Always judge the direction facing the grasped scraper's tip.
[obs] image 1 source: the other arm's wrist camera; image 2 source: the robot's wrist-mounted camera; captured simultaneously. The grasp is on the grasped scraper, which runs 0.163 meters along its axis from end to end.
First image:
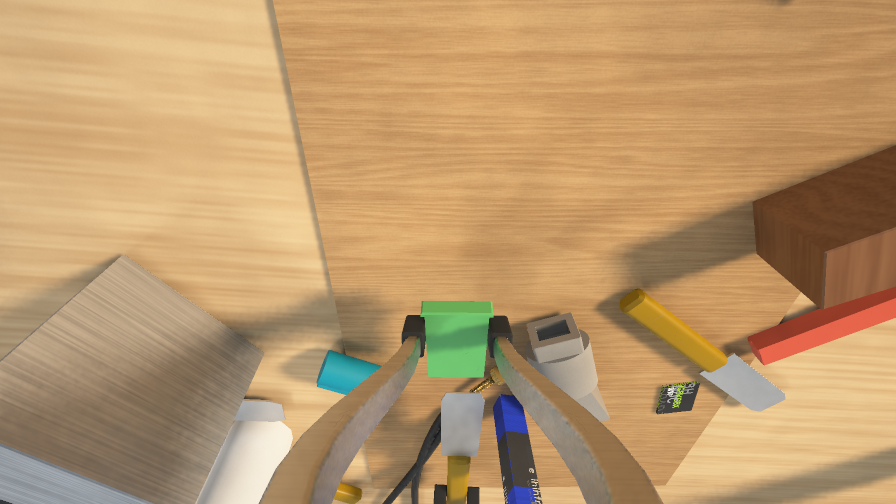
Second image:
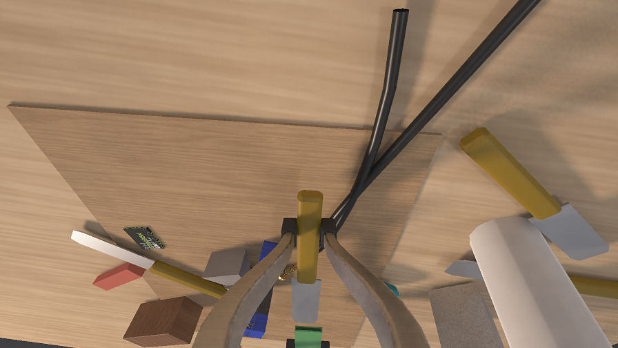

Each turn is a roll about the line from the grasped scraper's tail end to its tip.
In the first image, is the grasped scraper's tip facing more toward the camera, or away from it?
toward
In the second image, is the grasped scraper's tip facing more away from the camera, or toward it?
away
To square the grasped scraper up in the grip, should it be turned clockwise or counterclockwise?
clockwise
